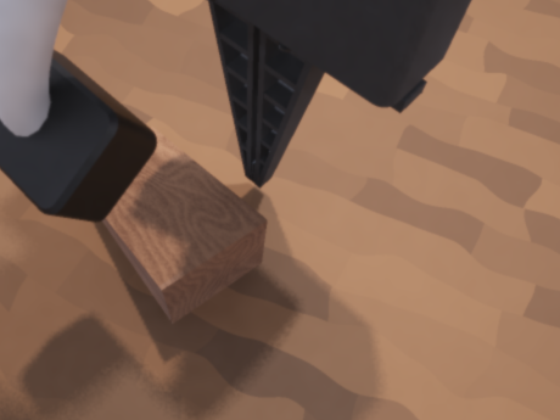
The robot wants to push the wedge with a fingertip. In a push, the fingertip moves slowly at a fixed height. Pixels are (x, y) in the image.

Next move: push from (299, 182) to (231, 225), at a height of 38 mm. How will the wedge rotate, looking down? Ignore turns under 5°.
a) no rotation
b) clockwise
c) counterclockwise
b
